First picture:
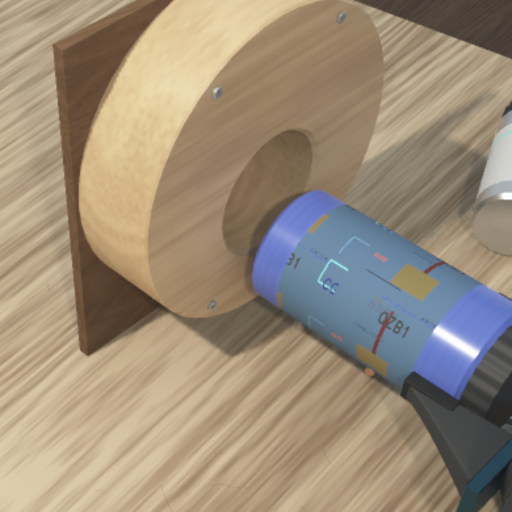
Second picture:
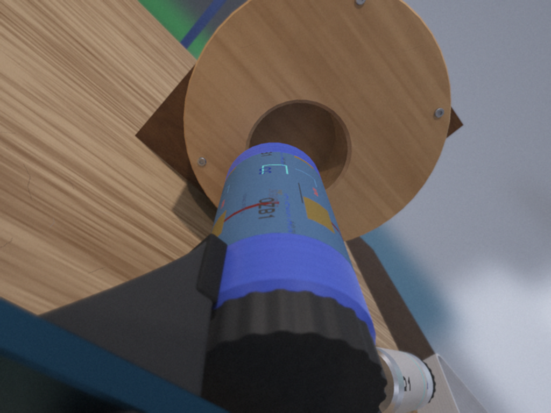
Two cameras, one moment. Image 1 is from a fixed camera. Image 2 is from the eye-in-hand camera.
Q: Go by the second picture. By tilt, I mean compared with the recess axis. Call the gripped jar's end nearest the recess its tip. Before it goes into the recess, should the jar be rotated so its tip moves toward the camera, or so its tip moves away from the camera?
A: It should be rotated so its tip moves away from the camera.
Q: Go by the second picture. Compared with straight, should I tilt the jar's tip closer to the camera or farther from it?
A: Farther from the camera.
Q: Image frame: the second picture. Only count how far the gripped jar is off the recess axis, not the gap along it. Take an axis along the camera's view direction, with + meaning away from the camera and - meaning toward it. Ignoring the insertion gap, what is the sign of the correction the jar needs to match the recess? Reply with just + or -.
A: -
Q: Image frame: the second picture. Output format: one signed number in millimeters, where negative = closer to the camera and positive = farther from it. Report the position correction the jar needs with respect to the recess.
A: -12.1
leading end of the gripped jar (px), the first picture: (289, 241)
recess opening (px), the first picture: (271, 193)
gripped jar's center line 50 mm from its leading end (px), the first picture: (378, 297)
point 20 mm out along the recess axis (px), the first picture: (305, 213)
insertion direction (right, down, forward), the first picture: [-0.67, -0.50, 0.55]
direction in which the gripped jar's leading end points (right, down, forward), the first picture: [-0.70, -0.51, 0.50]
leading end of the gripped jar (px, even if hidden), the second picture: (273, 187)
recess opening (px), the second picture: (298, 155)
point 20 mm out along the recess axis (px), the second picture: (302, 166)
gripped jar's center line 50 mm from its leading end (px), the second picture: (275, 236)
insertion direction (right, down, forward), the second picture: [-0.02, -0.45, 0.89]
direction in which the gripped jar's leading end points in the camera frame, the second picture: [-0.01, -0.50, 0.86]
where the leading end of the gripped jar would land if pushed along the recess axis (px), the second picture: (272, 179)
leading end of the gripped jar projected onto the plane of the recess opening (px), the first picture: (269, 229)
